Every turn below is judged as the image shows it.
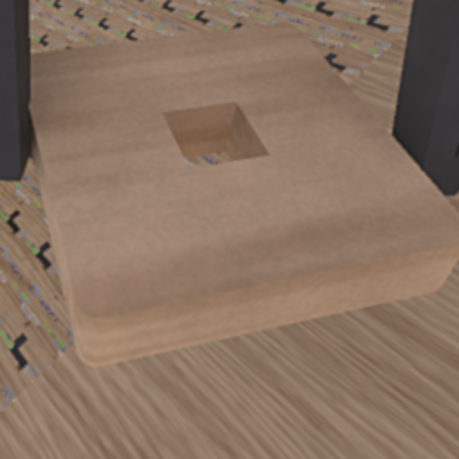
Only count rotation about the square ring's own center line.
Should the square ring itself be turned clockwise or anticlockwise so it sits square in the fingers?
clockwise
